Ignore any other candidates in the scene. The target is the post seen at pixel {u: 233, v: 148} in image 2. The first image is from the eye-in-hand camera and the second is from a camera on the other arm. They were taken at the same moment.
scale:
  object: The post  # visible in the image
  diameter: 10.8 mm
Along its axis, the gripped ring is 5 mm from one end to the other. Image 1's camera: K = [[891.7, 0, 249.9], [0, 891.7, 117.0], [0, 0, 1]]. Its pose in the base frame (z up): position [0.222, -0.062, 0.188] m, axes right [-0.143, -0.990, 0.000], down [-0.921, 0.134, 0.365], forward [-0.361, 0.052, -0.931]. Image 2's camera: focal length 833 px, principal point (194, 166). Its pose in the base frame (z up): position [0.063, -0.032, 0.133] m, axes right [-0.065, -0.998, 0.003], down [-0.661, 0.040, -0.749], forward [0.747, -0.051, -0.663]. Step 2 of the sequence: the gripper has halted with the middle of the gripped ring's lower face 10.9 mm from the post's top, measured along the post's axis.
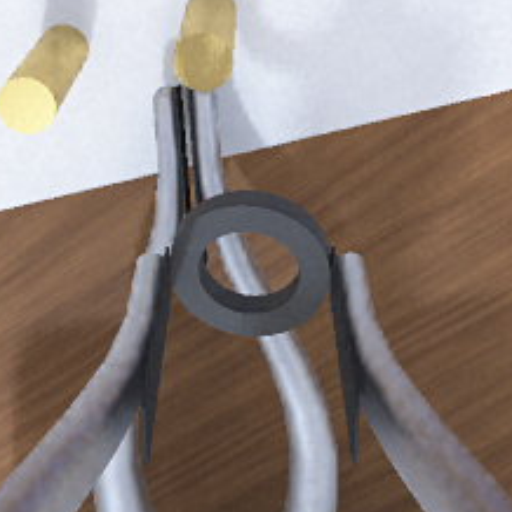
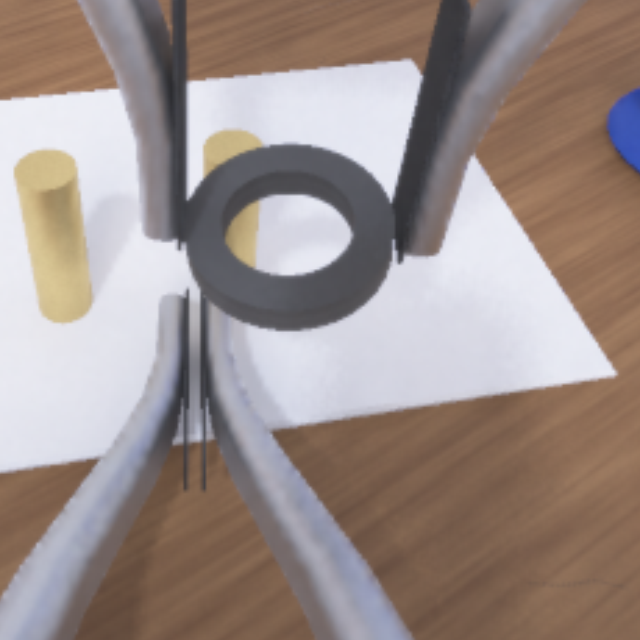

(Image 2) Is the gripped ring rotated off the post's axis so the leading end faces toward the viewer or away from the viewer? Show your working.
Leading end at (288, 243)
10 mm back along its center line: (286, 196)
If it were straight, that would be at (294, 190)
The difference has a component of 6.3 px toward the viewer
At about 5.25 px/mm, that's 6.3 / 5.25 = 1.2 mm
Its tail end leans asin(1.2 / 10) = 7° that way, so its leading end points away from the viewer
So: Away
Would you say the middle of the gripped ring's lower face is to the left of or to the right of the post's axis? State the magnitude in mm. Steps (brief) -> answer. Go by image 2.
Leading end at (288, 243), post at (233, 148)
Gap along the axis ≈ 10.9 mm
Pushed straight on, it lands at (282, 294)
Its miss has a component of 58.8 px to the right
Scale that way ≈ 6.19 px/mm
Offset = 58.8 / 6.19 = 9.5 mm
So: 9.5 mm right
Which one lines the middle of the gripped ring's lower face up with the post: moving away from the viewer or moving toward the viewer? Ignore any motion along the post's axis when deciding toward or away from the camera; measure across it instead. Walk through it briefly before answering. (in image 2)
Image 2: leading end at (288, 243), post at (233, 148)
Image 1: leading end at (251, 256), post at (202, 62)
Let g be the gap along the axis, d the offset away from image 2's camera, and s the offset to the right in image 2
s ≈ 9.5 mm
In image 2 it looks -12.8 mm out along the axis: 0.76 g + 0.64 d - 0.03 s = -12.8
In image 1 it looks 32.6 mm out along the axis: 0.31 g - 0.94 d - 0.14 s = 32.6
Solving: g = 10.9 mm, d = -32.5 mm
So: Away
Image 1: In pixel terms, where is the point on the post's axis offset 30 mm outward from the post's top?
(192, 126)
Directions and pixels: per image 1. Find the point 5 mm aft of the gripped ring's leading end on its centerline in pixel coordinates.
(248, 273)
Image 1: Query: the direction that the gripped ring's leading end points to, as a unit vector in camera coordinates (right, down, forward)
[0.10, -0.47, 0.88]
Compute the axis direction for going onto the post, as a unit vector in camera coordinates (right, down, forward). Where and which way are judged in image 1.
[0.00, -0.36, 0.93]
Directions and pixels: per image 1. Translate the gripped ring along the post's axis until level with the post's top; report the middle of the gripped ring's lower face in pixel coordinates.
(251, 226)
